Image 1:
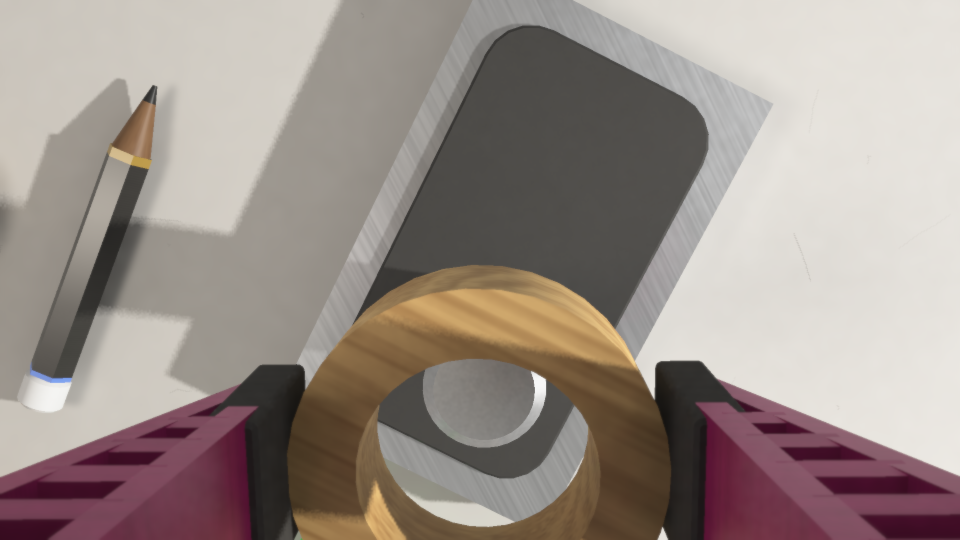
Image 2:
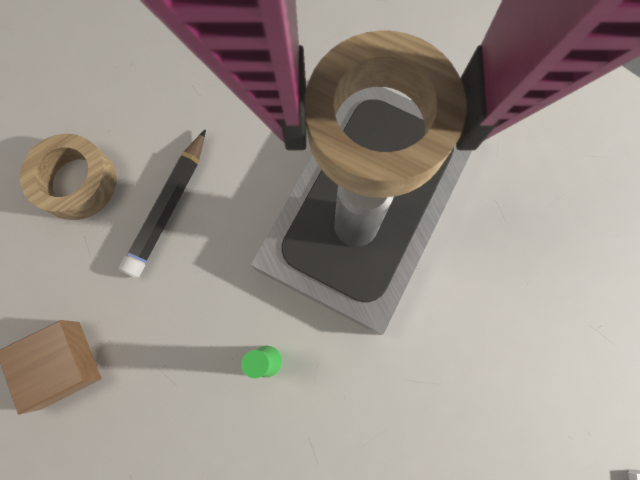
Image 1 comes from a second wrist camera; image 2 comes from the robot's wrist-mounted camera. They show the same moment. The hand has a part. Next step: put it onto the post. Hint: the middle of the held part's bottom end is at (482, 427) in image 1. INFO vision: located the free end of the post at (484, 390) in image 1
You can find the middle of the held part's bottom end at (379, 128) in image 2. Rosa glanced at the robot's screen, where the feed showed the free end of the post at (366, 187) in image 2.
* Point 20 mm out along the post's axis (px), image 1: (482, 426)
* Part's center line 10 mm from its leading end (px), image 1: (479, 457)
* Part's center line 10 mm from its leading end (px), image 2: (382, 113)
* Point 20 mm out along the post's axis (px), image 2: (372, 166)
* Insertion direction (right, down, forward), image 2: [0.00, 0.22, 0.98]
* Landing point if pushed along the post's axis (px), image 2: (367, 174)
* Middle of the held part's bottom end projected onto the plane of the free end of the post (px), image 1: (486, 361)

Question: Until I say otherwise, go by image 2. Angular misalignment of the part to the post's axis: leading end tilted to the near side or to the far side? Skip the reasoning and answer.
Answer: Far side

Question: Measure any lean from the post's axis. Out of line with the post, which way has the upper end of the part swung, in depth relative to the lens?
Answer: Toward the lens

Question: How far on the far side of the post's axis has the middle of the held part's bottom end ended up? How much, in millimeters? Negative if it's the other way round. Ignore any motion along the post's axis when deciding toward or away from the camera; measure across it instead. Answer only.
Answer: +5

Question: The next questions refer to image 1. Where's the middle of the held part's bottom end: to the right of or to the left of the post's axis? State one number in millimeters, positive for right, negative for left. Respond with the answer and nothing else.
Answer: 0

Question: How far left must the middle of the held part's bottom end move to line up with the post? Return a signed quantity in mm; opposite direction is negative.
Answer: 0

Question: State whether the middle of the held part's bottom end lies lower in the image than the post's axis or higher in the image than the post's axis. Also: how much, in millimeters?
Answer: 5 mm higher
